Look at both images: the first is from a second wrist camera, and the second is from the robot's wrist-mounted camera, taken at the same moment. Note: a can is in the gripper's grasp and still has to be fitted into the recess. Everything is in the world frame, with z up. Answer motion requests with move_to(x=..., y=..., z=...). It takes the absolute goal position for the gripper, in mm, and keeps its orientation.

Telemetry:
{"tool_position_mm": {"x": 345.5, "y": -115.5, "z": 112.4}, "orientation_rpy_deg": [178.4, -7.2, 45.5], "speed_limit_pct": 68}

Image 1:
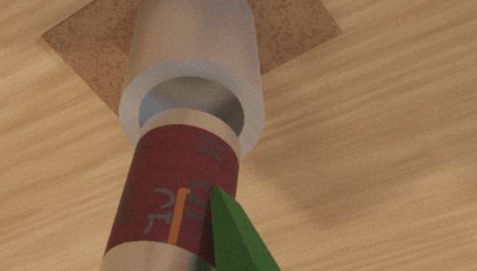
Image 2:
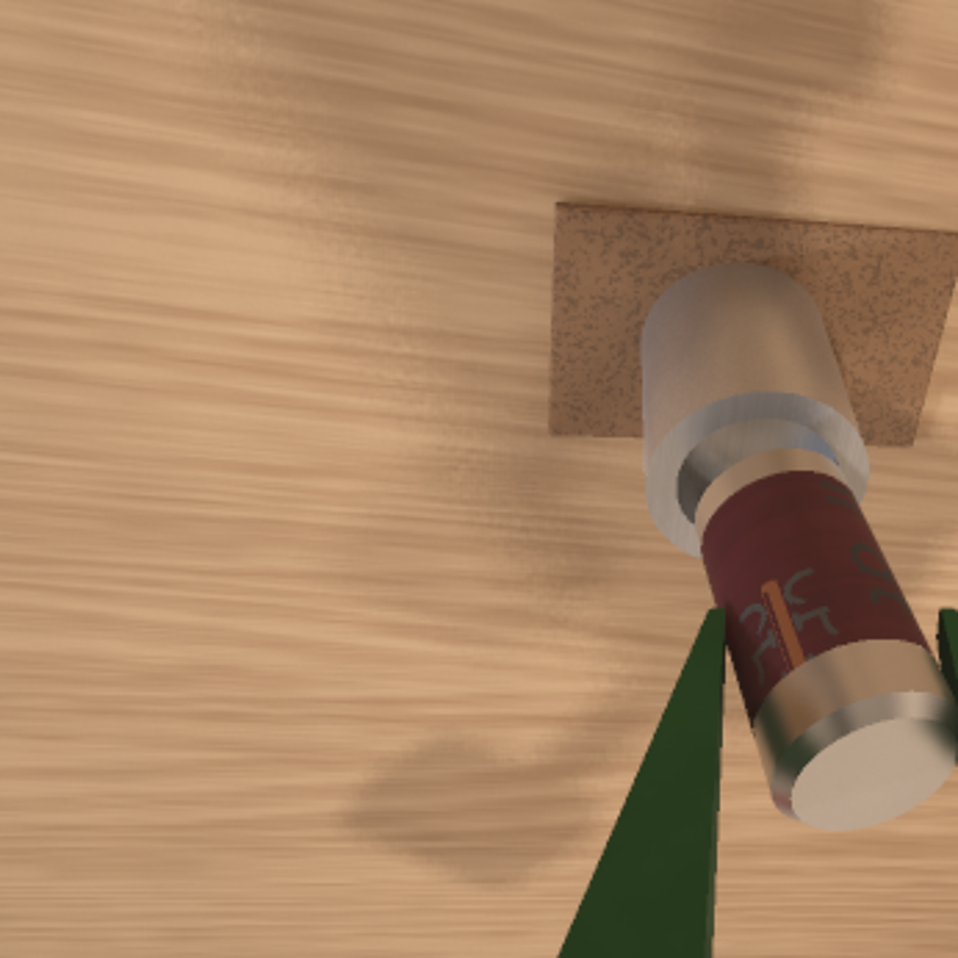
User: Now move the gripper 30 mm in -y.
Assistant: move_to(x=345.5, y=-145.5, z=112.4)
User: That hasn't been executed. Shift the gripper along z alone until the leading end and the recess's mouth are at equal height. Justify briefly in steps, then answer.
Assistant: Now at {"x": 345.5, "y": -115.5, "z": 112.4}
Move by {"x": 0.0, "y": 0.0, "z": -6.1}
x: 345.5 + 0.0 = 345.5
y: -115.5 + 0.0 = -115.5
z: 112.4 - 6.1 = 106.3
Answer: move_to(x=345.5, y=-115.5, z=106.3)
